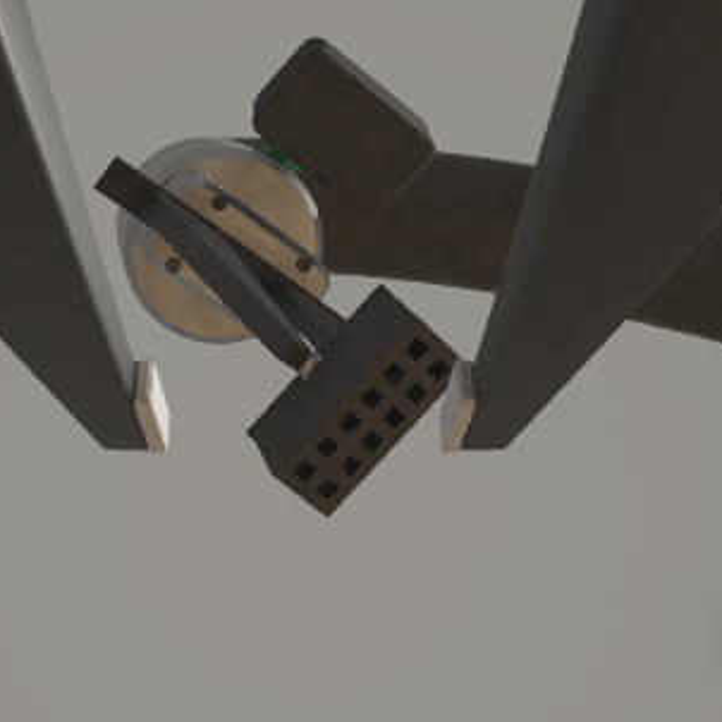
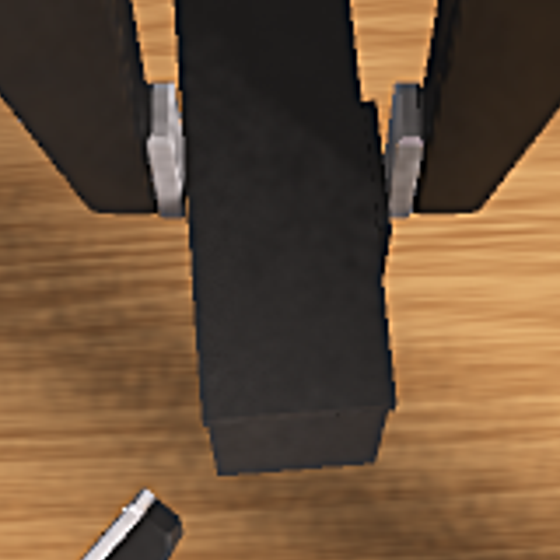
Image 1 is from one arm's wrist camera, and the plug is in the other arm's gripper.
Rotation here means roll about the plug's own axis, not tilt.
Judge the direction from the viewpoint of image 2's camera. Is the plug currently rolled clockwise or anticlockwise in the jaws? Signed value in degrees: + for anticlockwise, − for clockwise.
+5

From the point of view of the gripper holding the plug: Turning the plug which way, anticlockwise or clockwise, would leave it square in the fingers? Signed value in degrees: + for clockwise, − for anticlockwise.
+5

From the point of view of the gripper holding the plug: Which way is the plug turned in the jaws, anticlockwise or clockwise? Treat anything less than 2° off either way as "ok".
anticlockwise

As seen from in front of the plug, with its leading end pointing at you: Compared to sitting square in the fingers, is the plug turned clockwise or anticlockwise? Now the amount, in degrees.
clockwise, 5°
